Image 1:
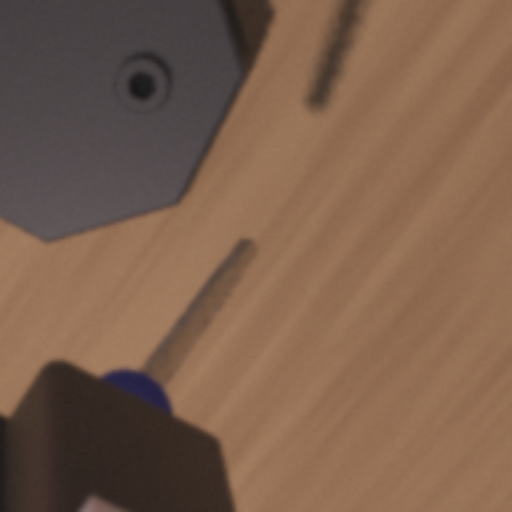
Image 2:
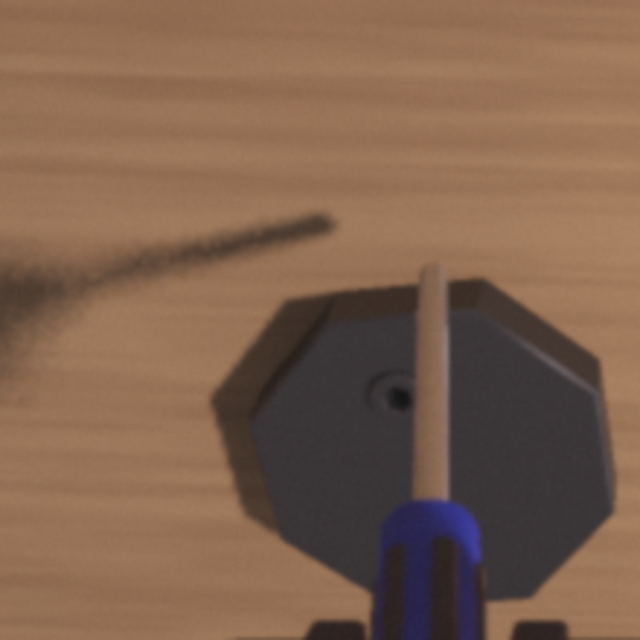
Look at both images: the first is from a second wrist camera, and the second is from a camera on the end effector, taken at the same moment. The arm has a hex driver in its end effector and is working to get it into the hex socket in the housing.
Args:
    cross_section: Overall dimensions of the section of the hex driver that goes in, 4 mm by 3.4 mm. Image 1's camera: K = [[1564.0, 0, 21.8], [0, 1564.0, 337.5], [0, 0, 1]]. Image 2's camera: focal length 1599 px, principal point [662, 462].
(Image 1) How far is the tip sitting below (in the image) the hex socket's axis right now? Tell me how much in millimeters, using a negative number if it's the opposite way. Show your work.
Tip at [246, 248], hex socket at [141, 86]
Gap along the axis ≈ 11.9 mm
Pushed straight in, it lands at [257, 231]
Its miss has a component of 139.0 px toward the bottom of the picture
Scale that way ≈ 6.15 px/mm
Offset = 139.0 / 6.15 = 22.6 mm
=> 22.6

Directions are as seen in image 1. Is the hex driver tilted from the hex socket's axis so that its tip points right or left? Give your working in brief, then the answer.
Tip at [246, 248]
50 mm back along its center line: [158, 369]
If it were straight, that would be at [191, 343]
The difference has a component of 32.5 px left
At about 7.88 px/mm, that's 32.5 / 7.88 = 4.1 mm
Its tail end leans asin(4.1 / 50) = 5° that way, so its tip points right
=> right

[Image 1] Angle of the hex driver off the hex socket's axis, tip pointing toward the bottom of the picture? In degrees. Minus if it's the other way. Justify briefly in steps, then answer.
Tip at [246, 248]
50 mm back along its center line: [158, 369]
If it were straight, that would be at [191, 343]
The difference has a component of 30.1 px toward the bottom of the picture
At about 7.55 px/mm, that's 30.1 / 7.55 = 4.0 mm
Its tail end leans asin(4.0 / 50) = 5° that way, so its tip points toward the top of the picture
=> -5

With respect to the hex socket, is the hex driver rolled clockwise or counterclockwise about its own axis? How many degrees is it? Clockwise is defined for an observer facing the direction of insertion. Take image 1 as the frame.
Unclear from this view: probably between 8 deg counterclockwise and 36 deg counterclockwise. I'd look again from closer, or from another side.
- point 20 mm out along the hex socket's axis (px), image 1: [114, 105]
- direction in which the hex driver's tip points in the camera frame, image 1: [0.35, -0.36, 0.87]
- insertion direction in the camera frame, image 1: [0.27, -0.29, 0.92]
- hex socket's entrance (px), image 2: [397, 399]
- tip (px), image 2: [433, 272]
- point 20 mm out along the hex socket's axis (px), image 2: [378, 468]
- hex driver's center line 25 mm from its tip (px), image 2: [432, 361]
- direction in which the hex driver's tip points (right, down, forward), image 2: [-0.11, -0.57, 0.82]
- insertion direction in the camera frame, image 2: [0.00, -0.54, 0.84]
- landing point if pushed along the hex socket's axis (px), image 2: [442, 236]
